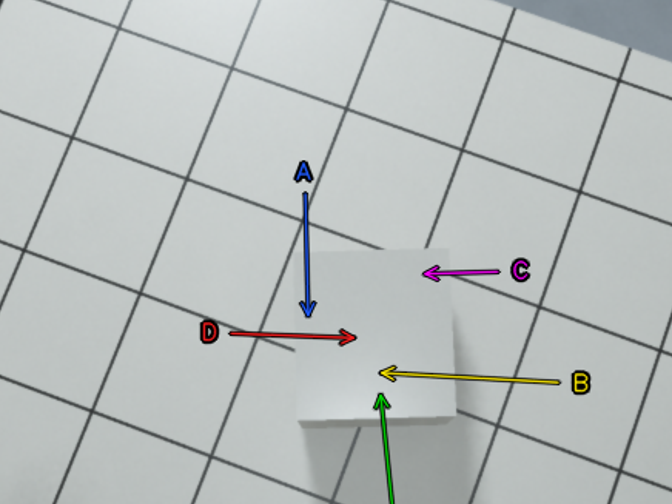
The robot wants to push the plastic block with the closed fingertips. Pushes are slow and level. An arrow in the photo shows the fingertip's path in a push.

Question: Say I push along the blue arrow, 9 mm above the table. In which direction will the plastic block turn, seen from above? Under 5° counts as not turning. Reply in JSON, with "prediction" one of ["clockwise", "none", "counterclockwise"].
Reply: {"prediction": "counterclockwise"}

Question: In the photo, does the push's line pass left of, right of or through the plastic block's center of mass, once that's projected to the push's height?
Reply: Left of it

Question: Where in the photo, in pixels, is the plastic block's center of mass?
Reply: (372, 342)

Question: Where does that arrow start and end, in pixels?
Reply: From (305, 193) to (308, 315)
